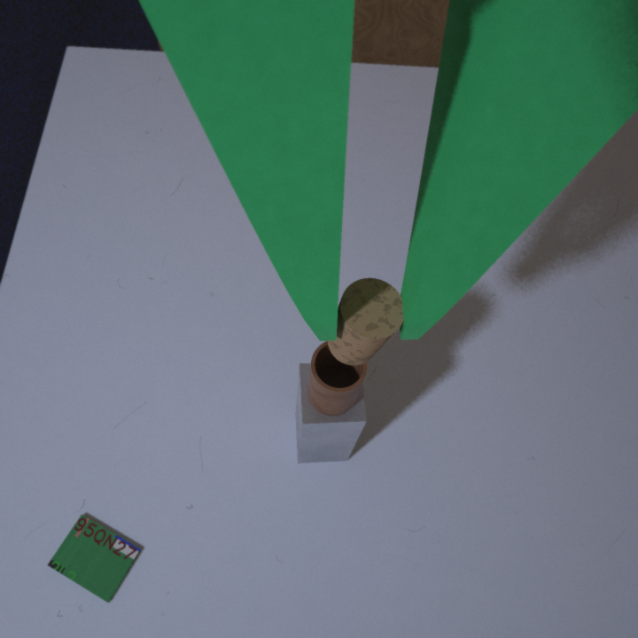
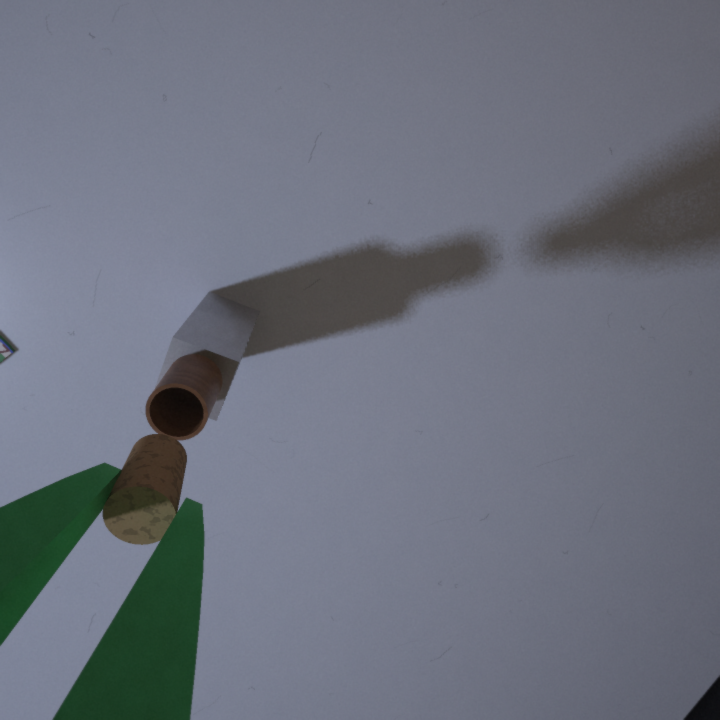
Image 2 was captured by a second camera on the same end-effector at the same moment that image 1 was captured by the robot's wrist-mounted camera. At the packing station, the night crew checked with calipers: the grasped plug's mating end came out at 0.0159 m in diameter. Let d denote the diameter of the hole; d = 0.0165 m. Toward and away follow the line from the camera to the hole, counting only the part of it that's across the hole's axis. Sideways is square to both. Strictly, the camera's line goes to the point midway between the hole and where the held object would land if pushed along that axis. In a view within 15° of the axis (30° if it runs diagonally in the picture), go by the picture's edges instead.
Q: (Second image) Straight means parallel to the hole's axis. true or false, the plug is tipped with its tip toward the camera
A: true
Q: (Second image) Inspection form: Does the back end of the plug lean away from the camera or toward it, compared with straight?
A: The back end leans 3° away from the camera.
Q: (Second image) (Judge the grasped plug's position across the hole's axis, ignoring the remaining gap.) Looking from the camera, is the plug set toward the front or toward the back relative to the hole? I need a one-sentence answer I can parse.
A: It is set toward the back.
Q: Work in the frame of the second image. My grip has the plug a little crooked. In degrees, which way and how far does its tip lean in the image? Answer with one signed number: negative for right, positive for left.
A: 6°
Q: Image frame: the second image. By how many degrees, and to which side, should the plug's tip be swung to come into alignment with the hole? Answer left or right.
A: 6 degrees, right
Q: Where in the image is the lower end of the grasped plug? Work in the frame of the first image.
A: x=352, y=341
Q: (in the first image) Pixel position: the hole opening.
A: x=339, y=364
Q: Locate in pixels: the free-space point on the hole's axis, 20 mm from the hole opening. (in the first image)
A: x=344, y=341
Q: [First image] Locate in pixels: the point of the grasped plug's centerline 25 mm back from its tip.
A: x=372, y=309
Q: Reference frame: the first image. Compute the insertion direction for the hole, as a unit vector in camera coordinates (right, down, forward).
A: [-0.06, 0.43, 0.90]
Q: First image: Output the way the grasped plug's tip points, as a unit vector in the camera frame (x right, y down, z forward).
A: [-0.15, 0.37, 0.92]
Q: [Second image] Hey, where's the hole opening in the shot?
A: x=176, y=412
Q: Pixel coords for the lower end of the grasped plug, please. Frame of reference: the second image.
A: x=159, y=457
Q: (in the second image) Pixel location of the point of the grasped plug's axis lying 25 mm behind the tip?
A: x=140, y=513
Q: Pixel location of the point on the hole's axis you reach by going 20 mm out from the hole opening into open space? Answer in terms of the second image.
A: x=160, y=440
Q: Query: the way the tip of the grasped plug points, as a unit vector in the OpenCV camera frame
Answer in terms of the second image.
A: [-0.10, -0.40, 0.91]
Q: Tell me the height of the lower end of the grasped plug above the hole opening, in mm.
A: 25.3 mm
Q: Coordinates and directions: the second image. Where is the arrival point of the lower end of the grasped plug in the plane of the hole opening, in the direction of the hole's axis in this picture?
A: x=179, y=420
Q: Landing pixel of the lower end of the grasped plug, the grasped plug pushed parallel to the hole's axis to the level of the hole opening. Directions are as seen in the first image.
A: x=344, y=370
